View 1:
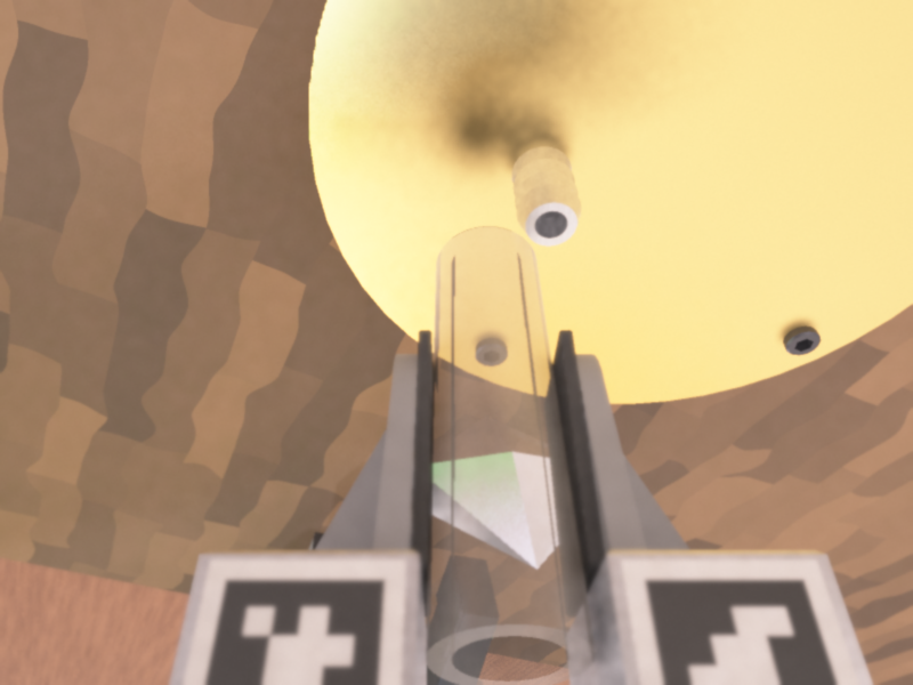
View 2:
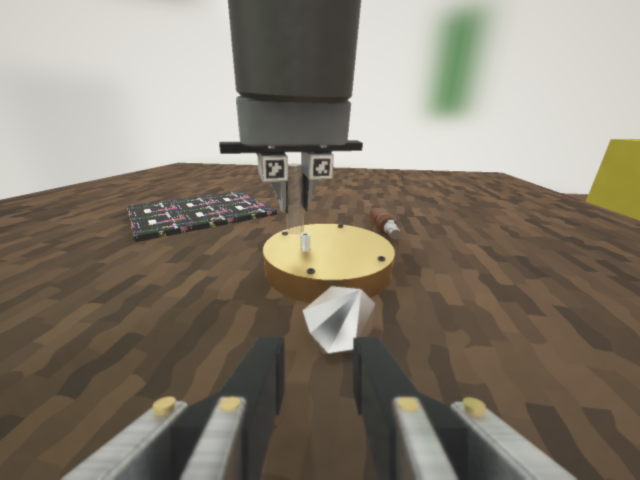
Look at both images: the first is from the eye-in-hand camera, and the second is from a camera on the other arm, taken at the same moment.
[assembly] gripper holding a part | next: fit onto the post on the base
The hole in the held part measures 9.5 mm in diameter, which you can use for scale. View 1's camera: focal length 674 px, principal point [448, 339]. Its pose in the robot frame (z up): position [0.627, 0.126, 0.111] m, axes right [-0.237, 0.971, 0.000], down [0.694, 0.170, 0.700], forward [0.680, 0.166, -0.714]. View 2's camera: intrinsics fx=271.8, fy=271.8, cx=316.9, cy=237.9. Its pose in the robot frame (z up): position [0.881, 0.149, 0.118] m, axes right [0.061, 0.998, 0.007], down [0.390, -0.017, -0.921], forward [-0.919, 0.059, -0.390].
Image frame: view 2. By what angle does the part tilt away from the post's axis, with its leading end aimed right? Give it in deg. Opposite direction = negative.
0.2

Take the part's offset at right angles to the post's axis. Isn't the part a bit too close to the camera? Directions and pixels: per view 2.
Yes

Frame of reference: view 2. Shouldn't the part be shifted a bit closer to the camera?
No

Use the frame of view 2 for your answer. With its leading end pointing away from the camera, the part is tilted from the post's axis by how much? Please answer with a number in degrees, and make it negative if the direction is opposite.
-0.2
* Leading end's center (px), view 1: [486, 266]
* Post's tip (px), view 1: [551, 224]
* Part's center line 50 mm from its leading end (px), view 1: [509, 644]
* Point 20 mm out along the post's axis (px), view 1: [569, 324]
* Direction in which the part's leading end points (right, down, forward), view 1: [0.00, -0.70, 0.72]
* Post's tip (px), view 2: [305, 234]
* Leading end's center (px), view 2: [295, 231]
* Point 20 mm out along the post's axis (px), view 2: [305, 211]
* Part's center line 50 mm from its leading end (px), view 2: [293, 166]
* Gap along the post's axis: 5 mm
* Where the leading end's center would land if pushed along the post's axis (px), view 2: [295, 237]
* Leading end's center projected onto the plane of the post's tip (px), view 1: [484, 245]
